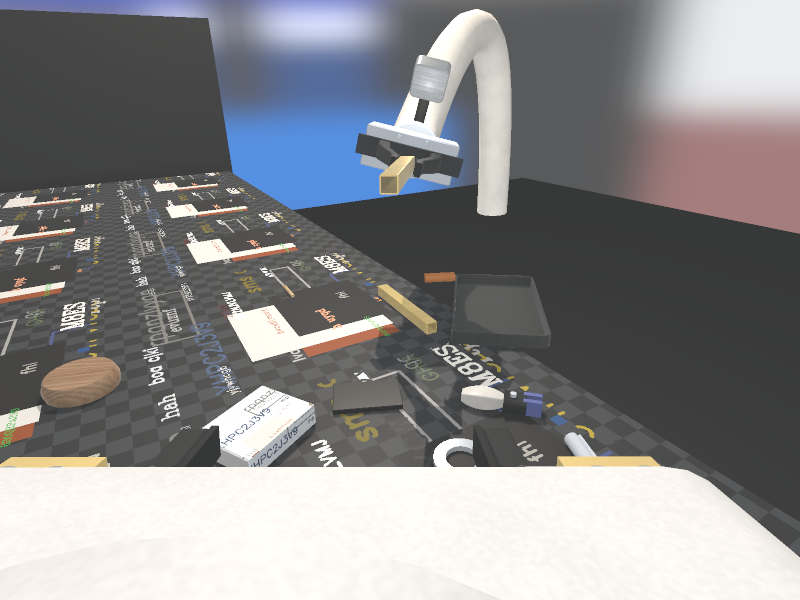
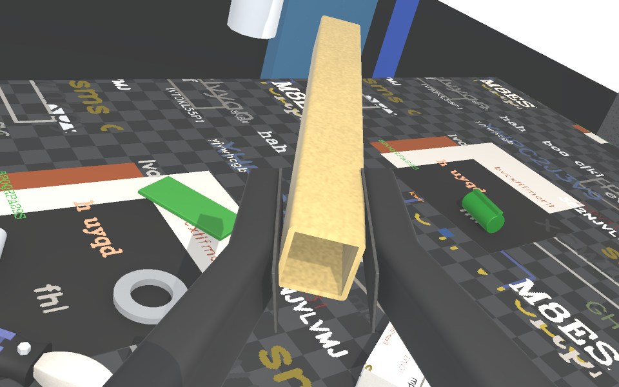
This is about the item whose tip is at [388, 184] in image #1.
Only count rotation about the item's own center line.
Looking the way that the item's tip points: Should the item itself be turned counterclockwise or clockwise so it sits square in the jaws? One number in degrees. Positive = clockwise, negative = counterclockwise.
-14
